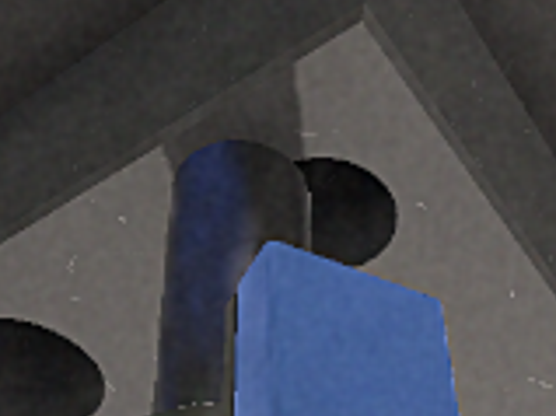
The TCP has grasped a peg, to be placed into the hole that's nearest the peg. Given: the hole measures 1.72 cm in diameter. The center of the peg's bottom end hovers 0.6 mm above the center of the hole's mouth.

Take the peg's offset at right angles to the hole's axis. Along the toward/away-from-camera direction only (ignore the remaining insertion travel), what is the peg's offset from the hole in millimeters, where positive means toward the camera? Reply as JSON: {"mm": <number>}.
{"mm": 3.4}

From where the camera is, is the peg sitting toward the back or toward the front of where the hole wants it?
front
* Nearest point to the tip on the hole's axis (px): [324, 221]
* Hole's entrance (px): [324, 217]
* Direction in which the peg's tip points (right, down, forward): [-0.05, -0.80, 0.60]

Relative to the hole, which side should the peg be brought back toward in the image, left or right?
Right

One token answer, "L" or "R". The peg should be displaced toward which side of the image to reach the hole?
R
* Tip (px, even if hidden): [240, 187]
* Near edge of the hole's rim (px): [333, 158]

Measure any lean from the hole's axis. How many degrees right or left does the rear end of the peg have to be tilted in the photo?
4° left.
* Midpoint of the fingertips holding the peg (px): [246, 414]
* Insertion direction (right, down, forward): [0.03, -0.81, 0.59]
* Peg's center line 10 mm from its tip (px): [239, 246]
